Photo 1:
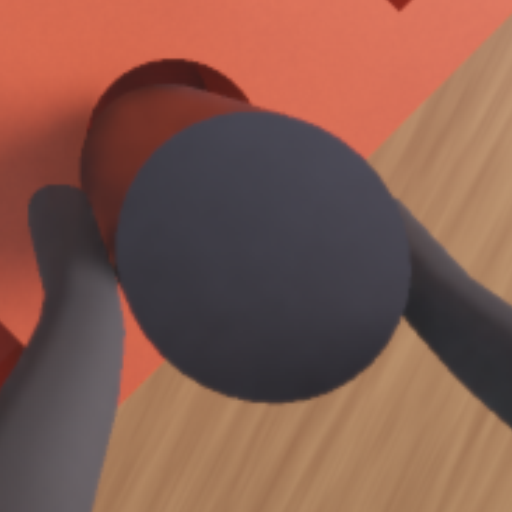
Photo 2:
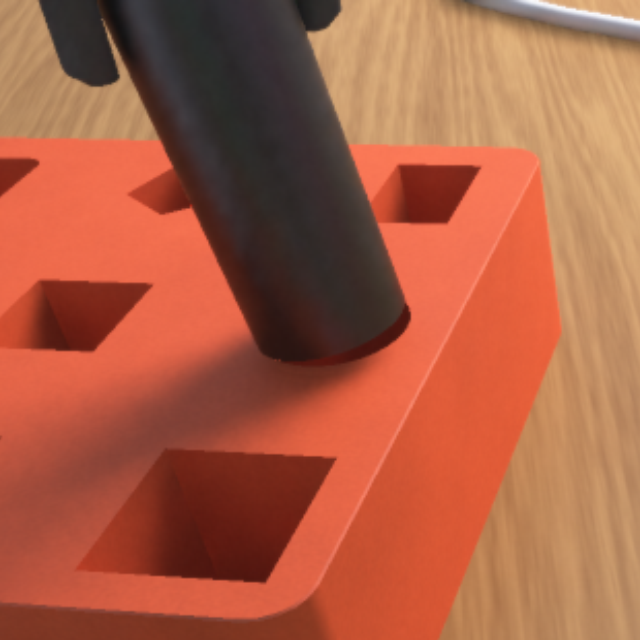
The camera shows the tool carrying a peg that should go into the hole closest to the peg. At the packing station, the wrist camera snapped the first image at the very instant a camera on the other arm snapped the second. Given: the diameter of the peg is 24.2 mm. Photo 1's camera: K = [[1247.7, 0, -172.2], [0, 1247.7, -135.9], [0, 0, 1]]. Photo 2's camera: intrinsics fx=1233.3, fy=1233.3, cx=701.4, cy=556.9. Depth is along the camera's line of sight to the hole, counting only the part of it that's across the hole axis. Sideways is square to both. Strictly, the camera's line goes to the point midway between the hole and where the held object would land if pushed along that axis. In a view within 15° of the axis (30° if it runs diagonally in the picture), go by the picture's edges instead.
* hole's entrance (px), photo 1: x=174, y=146
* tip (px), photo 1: x=169, y=173
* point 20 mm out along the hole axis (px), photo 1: x=210, y=178
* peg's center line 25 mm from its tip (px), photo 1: x=195, y=196
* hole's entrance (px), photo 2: x=334, y=324
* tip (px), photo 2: x=331, y=319
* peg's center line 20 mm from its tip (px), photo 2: x=281, y=202
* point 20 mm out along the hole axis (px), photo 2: x=303, y=209
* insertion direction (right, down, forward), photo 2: [0.04, 0.74, 0.67]
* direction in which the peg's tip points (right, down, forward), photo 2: [0.17, 0.75, 0.64]
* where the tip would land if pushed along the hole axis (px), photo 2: x=335, y=335
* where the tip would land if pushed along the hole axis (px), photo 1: x=165, y=169
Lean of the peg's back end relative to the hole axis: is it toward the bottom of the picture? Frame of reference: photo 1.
no
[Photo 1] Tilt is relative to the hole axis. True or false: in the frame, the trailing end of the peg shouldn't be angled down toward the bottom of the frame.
False
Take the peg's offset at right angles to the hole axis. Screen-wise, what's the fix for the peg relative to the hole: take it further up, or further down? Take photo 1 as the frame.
Take it further up on the screen.
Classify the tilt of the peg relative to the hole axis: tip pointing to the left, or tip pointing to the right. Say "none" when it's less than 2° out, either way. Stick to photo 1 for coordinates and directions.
right
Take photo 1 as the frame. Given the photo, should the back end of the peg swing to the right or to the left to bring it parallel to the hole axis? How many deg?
right, 5.4°
